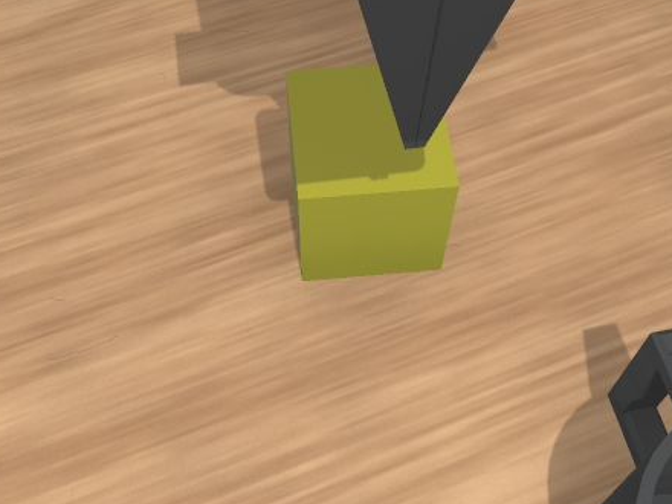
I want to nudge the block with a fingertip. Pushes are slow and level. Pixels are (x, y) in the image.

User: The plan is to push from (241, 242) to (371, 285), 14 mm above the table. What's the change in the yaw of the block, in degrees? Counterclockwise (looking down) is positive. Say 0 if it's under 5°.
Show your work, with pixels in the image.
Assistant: In the image, it goes mostly right.
The center of mass is at (365, 173). Projected to the push's height, it's at (364, 194).
The push's line passes below the center of mass.
Pushing right, below the center of mass, turns it counterclockwise.
Answer: 45
